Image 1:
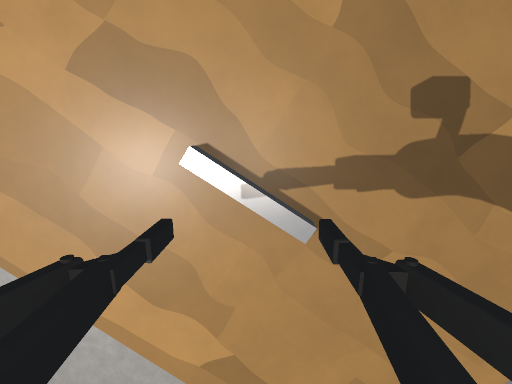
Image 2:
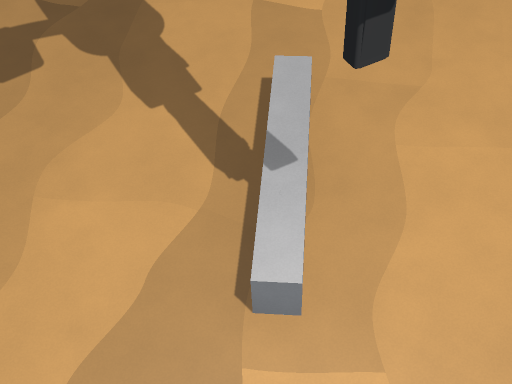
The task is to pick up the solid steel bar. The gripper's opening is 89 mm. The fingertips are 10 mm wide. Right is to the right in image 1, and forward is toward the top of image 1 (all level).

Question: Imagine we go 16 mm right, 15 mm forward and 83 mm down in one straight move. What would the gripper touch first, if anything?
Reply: The solid steel bar
